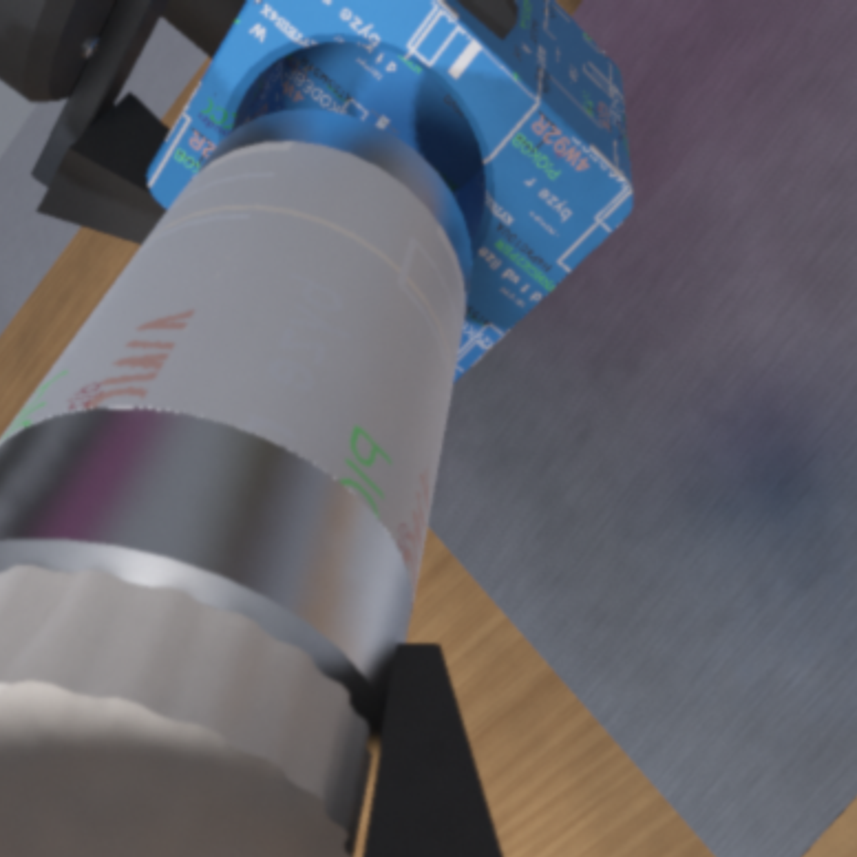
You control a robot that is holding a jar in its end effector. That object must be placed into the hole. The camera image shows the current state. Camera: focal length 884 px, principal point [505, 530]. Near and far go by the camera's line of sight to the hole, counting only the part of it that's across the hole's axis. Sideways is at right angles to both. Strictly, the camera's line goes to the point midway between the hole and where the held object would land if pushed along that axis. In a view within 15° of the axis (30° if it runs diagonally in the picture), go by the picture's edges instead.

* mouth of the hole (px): [357, 185]
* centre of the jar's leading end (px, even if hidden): [333, 251]
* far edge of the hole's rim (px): [316, 286]
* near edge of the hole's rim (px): [406, 63]
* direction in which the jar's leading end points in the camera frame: [0.06, -0.71, 0.70]
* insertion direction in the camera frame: [0.06, -0.71, 0.70]
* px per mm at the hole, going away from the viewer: 4.3
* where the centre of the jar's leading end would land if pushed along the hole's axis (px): [359, 186]
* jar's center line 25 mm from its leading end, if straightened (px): [305, 320]
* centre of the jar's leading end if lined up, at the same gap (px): [330, 249]

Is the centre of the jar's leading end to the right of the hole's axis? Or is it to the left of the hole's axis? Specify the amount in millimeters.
0.6 mm right

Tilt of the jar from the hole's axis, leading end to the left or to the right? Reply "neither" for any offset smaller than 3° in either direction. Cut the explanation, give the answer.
neither
